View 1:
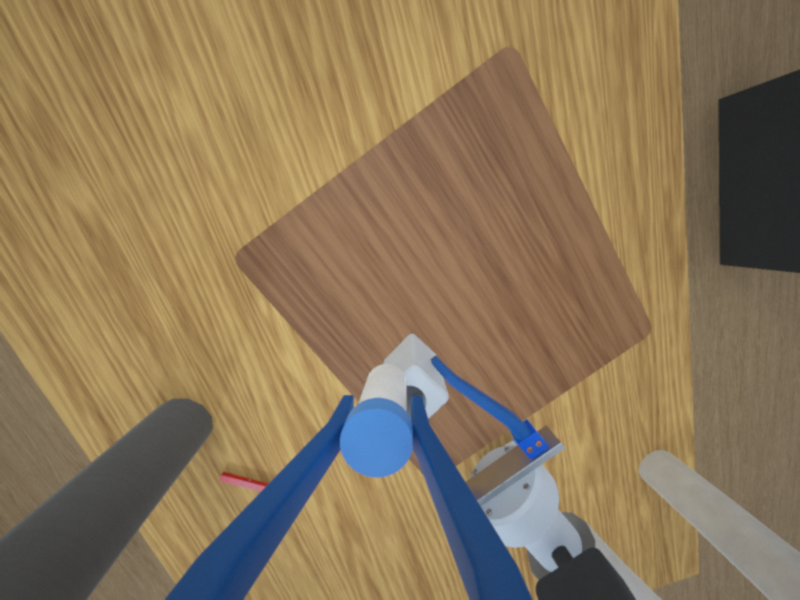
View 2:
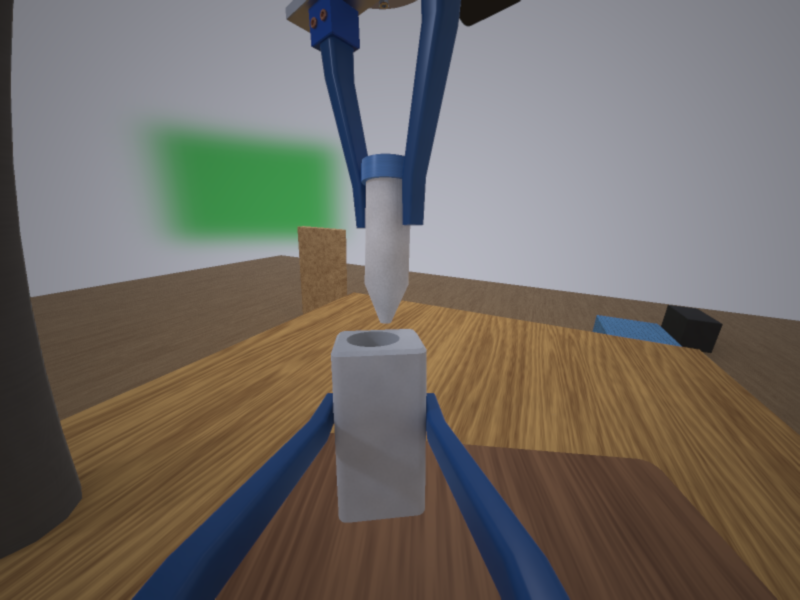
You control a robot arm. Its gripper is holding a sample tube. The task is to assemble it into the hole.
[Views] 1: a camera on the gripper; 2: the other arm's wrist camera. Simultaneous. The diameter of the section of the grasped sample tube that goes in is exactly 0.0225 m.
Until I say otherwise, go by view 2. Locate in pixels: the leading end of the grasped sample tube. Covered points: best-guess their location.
(385, 322)

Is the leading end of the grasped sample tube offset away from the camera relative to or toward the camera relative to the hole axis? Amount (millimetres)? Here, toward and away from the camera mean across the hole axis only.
away, 24 mm

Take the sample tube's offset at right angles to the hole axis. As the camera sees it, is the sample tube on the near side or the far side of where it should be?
the far side

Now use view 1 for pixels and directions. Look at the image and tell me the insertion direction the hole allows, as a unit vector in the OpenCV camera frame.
[0.01, -0.17, 0.99]

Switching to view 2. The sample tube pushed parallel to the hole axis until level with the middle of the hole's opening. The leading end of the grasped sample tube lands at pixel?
(385, 324)

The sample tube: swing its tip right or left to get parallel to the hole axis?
right

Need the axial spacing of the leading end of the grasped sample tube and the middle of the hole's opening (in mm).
1 mm

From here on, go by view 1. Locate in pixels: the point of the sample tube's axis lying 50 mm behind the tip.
(382, 407)

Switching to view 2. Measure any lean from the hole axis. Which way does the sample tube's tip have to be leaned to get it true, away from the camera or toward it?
Away

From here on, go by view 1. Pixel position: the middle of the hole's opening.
(408, 402)

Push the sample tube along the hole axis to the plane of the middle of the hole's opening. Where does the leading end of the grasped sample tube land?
(389, 370)

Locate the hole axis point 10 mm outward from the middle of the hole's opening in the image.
(408, 410)

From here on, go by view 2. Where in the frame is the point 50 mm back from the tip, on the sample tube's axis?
(388, 224)

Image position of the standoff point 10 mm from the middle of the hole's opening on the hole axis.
(372, 316)

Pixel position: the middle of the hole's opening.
(373, 338)

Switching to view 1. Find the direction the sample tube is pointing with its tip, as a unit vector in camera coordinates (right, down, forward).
[0.01, -0.11, 0.99]

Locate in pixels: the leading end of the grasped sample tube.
(388, 371)

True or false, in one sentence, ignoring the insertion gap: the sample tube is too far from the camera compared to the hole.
False, it is not too far from the camera.

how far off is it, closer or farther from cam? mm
closer, 21 mm
